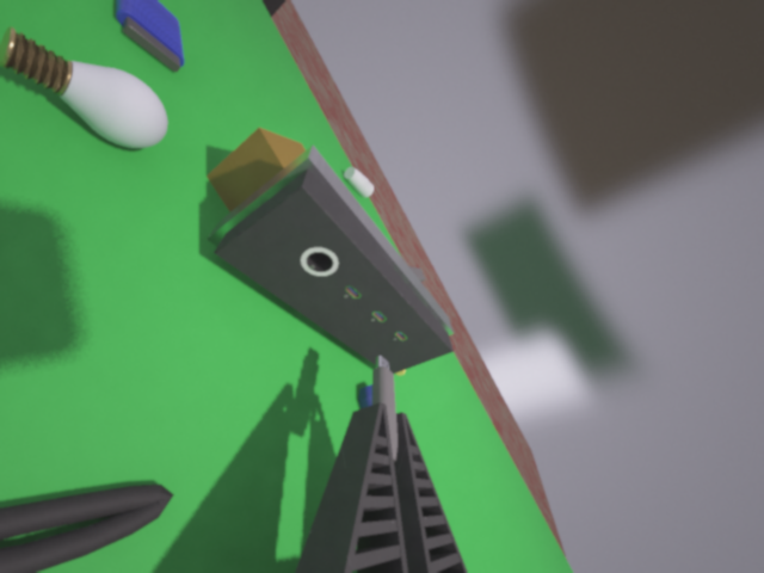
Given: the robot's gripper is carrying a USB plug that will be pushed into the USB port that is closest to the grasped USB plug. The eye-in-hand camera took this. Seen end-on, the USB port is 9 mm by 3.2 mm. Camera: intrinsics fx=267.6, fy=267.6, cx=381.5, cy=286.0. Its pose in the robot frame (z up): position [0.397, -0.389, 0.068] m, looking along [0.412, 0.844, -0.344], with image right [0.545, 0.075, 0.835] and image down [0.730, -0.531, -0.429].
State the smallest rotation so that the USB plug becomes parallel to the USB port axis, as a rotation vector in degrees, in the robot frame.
[0, 0, 5]
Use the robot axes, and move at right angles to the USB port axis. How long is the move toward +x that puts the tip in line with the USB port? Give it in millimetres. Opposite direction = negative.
0.2
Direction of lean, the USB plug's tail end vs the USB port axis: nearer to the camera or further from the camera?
Nearer
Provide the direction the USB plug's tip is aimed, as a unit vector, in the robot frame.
[-0.16, 0.99, 0.00]
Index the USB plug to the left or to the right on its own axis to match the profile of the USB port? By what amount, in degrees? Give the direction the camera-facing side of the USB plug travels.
Hard to tell from this view: probably between 19° left and 11° right. A closer look or another angle would help.
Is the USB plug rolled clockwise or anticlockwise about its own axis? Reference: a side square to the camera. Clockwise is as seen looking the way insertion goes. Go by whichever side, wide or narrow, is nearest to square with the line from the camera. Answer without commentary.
Anticlockwise
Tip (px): (382, 359)
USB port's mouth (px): (379, 316)
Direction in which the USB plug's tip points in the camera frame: [-0.02, -0.64, 0.77]
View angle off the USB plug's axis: 55°
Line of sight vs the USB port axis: 51°
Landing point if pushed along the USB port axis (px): (379, 316)
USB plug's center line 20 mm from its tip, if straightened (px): (386, 401)
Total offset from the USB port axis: 0.3 mm
